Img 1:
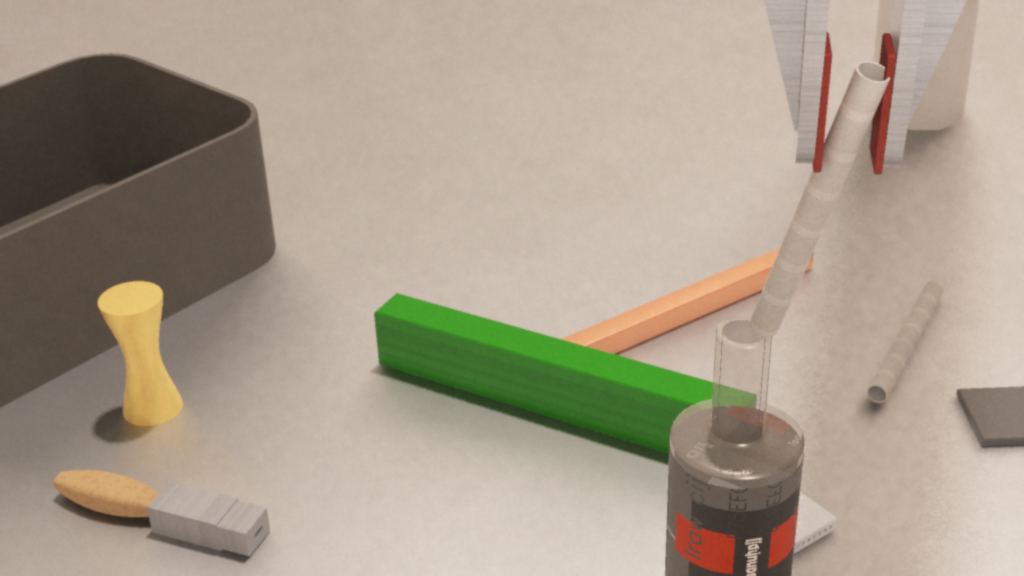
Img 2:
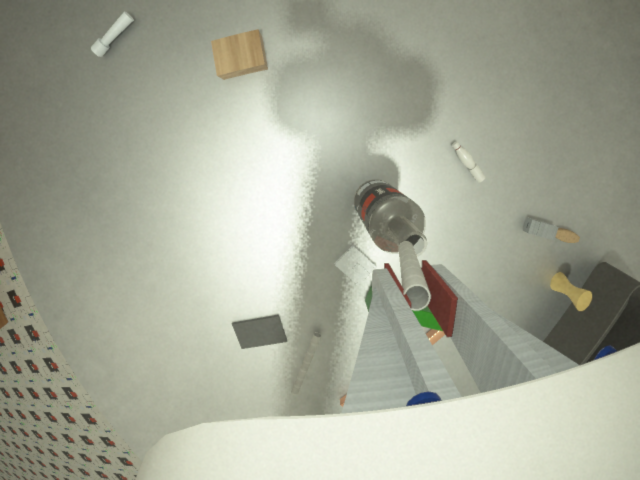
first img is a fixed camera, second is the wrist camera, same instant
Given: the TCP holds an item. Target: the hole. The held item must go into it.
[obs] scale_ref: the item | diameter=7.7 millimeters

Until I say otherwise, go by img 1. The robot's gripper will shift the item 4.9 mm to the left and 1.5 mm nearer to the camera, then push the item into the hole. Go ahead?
No. Tilt the item's rear end 14 deg to the left and 10 deg further from the camera, pivoting on its tip. Then make that move, and guide it straight in.
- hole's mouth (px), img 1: (744, 331)
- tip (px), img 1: (763, 325)
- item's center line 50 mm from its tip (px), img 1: (827, 178)
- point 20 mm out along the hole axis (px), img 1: (748, 265)
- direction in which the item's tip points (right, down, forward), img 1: [-0.17, 0.70, 0.69]
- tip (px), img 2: (405, 248)
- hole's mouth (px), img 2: (414, 244)
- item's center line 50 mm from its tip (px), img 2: (411, 271)
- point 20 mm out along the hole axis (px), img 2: (426, 259)
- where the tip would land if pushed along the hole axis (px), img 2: (405, 247)
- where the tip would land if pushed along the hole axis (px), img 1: (763, 330)
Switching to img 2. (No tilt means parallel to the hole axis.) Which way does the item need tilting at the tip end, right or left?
Left
